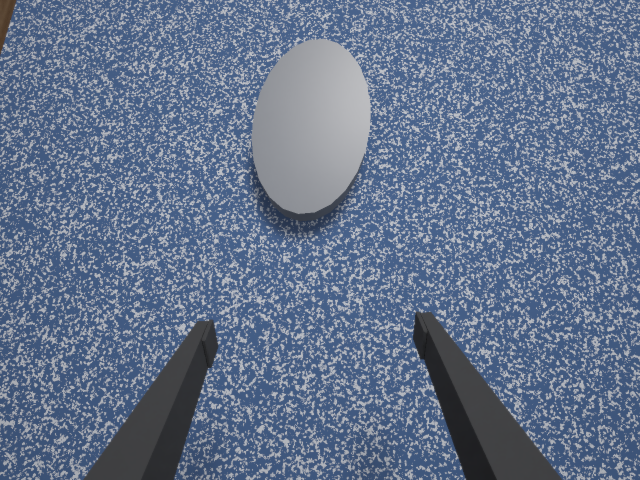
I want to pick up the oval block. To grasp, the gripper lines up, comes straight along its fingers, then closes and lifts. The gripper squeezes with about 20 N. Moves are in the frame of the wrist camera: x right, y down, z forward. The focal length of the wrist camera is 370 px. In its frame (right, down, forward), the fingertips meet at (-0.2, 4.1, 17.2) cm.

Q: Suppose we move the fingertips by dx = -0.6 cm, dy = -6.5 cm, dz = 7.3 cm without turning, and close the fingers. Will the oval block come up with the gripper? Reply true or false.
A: false

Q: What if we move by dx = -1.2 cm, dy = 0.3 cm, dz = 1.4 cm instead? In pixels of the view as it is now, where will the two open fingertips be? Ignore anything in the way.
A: (201, 332) and (383, 325)

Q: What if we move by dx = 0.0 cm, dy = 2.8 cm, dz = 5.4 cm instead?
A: (241, 356) and (391, 351)
